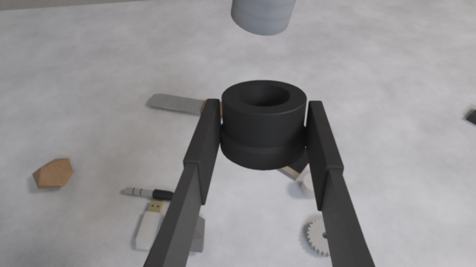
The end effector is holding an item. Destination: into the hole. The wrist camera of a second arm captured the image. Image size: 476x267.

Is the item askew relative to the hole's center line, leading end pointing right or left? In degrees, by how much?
left, 12°
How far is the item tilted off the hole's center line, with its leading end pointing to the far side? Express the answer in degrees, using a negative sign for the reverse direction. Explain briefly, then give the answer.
If it were straight, the item would be seen about 80° from end-on
It's seen about 60° from end-on
Its tail end leans 80 - 60 = 20° to the near side, so its leading end points to the far side
Final answer: 20
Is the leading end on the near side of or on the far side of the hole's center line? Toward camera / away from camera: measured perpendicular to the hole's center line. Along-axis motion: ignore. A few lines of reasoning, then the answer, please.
Leading end at [259, 18], hole at [263, 94]
Gap along the axis ≈ 27.3 mm
Pushed straight in, it lands at [257, 92]
Its miss has a component of 2.6 px to the far side
Scale that way ≈ 1.04 px/mm
Offset = 2.6 / 1.04 = 2.5 mm
Final answer: far side
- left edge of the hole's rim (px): [237, 94]
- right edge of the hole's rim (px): [290, 95]
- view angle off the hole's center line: 66°
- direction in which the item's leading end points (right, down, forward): [-0.16, 0.60, 0.79]
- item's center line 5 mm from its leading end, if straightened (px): [259, 2]
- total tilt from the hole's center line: 24°
